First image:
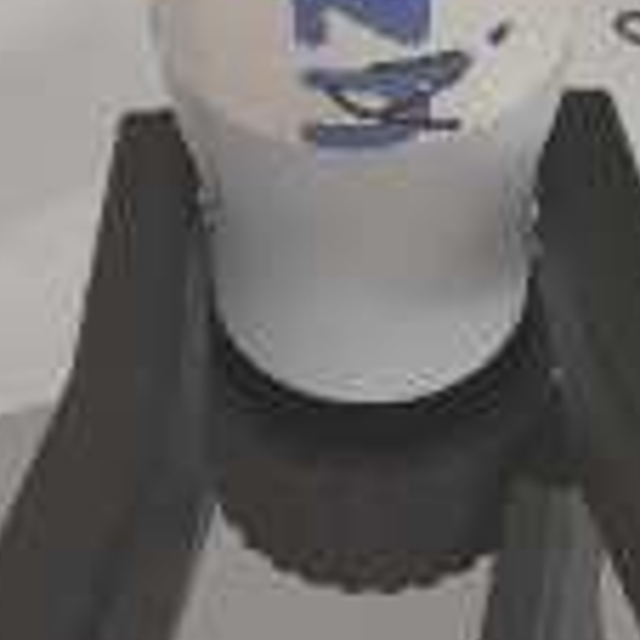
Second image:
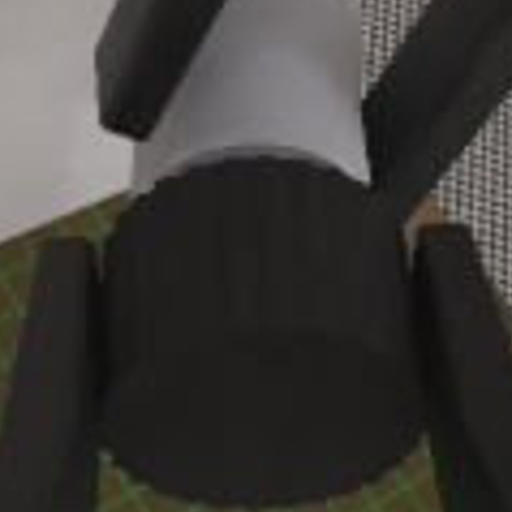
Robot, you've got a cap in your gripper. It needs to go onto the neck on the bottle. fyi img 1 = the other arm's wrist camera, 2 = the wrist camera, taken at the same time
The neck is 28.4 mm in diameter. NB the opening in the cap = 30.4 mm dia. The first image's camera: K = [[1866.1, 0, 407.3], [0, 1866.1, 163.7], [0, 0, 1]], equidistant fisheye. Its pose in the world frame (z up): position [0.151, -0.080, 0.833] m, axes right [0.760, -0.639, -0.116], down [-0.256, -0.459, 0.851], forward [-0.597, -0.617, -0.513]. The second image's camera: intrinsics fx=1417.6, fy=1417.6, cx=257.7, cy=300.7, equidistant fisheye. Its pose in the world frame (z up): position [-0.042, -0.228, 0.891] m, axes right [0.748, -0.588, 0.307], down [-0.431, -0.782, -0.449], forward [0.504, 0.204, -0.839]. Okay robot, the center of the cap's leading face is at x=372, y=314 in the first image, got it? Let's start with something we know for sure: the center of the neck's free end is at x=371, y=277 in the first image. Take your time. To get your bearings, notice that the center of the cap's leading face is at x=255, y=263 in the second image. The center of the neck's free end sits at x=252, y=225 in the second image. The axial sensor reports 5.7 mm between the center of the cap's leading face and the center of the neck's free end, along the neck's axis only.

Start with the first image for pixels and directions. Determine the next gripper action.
It's lined up and straight, so push it straight on.
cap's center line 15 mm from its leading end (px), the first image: x=374, y=405
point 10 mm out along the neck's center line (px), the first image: x=372, y=342
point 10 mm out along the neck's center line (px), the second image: x=256, y=292
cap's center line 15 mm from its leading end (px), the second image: x=261, y=370
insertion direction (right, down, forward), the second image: [-0.05, -0.78, 0.62]
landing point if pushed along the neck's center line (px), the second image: x=252, y=225
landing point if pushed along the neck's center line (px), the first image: x=371, y=277
